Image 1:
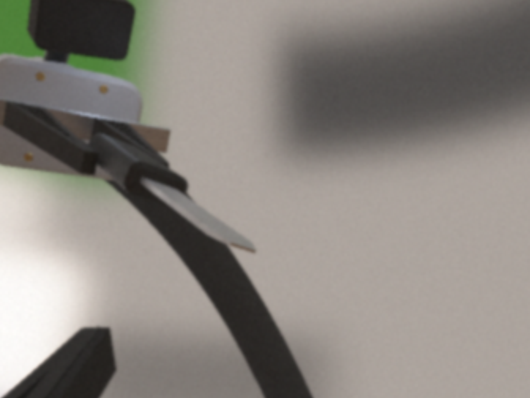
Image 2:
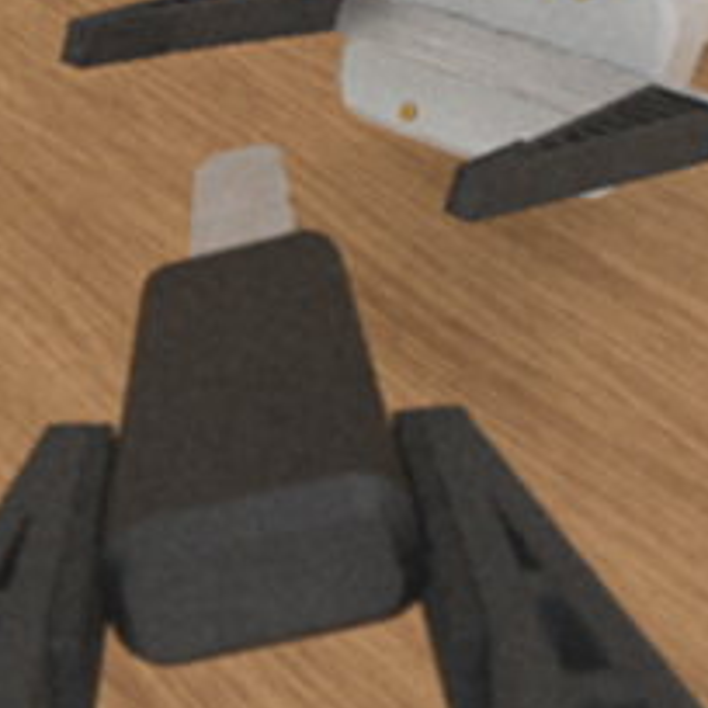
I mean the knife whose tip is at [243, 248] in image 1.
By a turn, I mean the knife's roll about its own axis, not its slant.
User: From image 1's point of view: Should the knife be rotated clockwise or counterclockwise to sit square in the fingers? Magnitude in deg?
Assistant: 11.5° counterclockwise

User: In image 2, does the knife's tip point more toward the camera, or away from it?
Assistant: Away

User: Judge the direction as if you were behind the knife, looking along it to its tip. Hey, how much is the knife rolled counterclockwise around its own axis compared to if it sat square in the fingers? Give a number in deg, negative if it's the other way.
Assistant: 11.5

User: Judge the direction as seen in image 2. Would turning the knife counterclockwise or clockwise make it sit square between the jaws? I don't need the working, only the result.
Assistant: Clockwise

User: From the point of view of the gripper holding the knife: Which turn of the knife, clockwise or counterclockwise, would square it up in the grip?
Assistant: Clockwise
